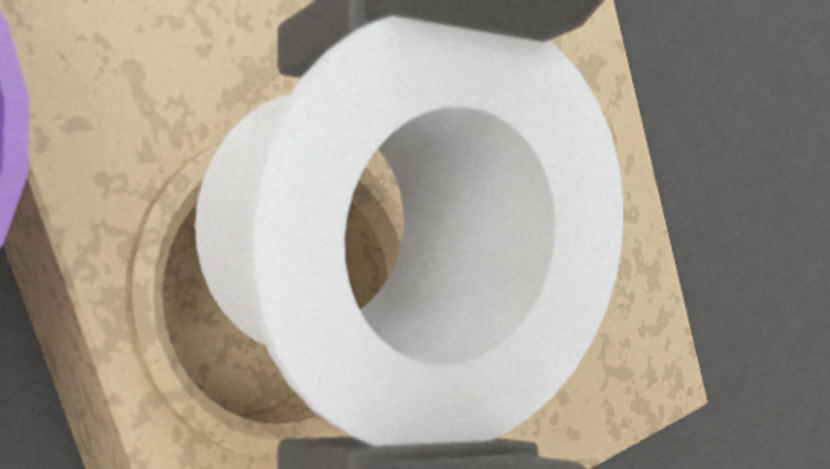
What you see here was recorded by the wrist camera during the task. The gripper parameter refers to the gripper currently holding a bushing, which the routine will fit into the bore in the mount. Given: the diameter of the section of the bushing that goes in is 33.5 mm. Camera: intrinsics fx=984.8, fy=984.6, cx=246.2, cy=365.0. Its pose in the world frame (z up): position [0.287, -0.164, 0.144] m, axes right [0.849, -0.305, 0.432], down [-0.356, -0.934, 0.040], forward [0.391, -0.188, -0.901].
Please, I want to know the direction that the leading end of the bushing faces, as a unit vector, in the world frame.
[0.06, 0.12, -0.99]
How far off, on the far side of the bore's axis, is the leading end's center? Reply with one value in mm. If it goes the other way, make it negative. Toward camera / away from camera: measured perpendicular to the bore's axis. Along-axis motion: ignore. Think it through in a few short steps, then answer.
Leading end at (317, 225), bore at (289, 295)
Gap along the axis ≈ 5.0 mm
Pushed straight in, it lands at (298, 229)
Its miss has a component of 16.5 px away from the camera
Scale that way ≈ 6.65 px/mm
Offset = 16.5 / 6.65 = 2.5 mm
So: 2.5
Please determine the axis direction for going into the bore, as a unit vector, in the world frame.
[0.00, 0.00, -1.00]
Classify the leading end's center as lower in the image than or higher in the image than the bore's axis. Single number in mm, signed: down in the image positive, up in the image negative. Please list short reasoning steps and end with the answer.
Leading end at (317, 225), bore at (289, 295)
Gap along the axis ≈ 5.0 mm
Pushed straight in, it lands at (298, 229)
Its miss has a component of 65.3 px up in the image
Scale that way ≈ 7.59 px/mm
Offset = 65.3 / 7.59 = 8.6 mm
So: -8.6
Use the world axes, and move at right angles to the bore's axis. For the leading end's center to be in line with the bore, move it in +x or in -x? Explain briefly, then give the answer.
Move down in the image ≈ 8.6 mm, along [-0.22, -0.98, 0.00]
Move away from the camera ≈ -2.5 mm, along [0.98, -0.22, 0.00]
x: 8.6 × -0.22 + -2.5 × 0.98 = -4.3 mm
So: -x
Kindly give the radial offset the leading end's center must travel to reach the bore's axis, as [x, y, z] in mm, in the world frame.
[-4.3, -7.9, 0.0]
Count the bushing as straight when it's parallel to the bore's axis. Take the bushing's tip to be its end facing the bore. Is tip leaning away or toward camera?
away
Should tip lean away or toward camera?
toward
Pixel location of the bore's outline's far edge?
(397, 282)
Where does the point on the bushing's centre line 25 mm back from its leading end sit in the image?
(431, 236)
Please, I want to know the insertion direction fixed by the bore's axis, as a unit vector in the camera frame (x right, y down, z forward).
[-0.43, -0.04, 0.90]
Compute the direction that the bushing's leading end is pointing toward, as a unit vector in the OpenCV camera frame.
[-0.42, -0.17, 0.89]
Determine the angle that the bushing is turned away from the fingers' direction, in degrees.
9 degrees
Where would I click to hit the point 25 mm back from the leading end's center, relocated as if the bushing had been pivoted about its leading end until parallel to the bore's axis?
(435, 205)
